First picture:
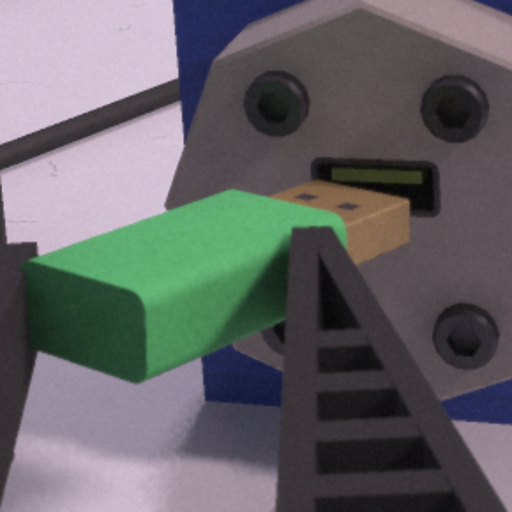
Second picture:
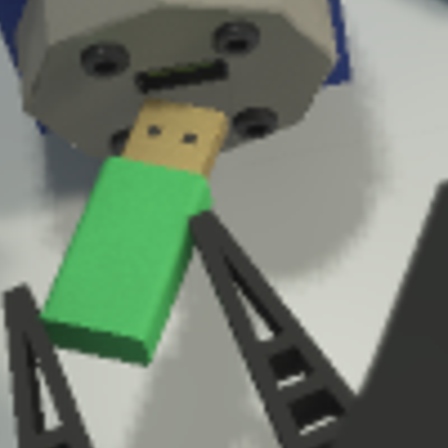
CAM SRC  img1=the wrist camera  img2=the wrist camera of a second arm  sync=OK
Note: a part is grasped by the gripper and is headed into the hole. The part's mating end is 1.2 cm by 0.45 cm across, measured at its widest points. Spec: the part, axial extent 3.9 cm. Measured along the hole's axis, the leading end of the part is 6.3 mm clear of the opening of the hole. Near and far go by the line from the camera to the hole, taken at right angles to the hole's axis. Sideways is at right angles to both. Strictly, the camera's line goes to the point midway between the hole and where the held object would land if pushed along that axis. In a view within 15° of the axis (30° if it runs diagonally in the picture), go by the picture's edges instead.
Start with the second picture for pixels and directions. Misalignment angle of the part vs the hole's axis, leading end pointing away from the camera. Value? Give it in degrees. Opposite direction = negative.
5
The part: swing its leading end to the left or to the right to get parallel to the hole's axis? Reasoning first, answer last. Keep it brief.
Leading end at [187, 112]
30 mm back along its center line: [117, 285]
If it were straight, that would be at [212, 297]
The difference has a component of 92.4 px to the left
At about 7.37 px/mm, that's 92.4 / 7.37 = 12.5 mm
Its rear end leans asin(12.5 / 30) = 25° that way, so its leading end points to the right
So: left
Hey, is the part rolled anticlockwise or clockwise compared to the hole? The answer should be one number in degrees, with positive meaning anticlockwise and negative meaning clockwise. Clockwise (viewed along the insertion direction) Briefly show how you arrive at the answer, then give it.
Across its leading end, its midline runs from [147, 104] to [226, 120]
Matched to the hole, that would run from [147, 104] to [226, 120]
So it's rolled about 0°
So: 0
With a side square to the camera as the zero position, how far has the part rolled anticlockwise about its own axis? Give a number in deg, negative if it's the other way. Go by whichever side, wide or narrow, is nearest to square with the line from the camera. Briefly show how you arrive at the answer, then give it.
Across its leading end, its midline runs from [147, 104] to [226, 120]
Square to the camera, that would run from [148, 97] to [225, 127]
So it's rolled about 19° anticlockwise
So: 19
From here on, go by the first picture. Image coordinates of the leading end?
[362, 210]
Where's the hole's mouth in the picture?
[375, 186]
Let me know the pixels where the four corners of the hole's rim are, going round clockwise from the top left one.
[316, 162], [432, 167], [435, 211], [319, 206]
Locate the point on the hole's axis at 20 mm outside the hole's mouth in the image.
[330, 267]
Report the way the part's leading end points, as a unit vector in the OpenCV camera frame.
[0.65, -0.09, 0.75]
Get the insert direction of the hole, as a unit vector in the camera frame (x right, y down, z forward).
[0.28, -0.21, 0.94]
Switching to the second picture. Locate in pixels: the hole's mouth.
[182, 76]
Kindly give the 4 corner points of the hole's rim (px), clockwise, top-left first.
[137, 74], [222, 60], [226, 77], [142, 91]
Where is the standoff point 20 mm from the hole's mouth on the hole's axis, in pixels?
[198, 195]
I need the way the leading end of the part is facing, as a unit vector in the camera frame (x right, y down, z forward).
[0.22, -0.79, 0.58]
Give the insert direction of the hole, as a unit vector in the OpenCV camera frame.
[-0.20, -0.85, 0.49]
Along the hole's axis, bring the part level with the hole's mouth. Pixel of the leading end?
[182, 76]
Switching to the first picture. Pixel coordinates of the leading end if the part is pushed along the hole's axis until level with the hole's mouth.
[375, 187]
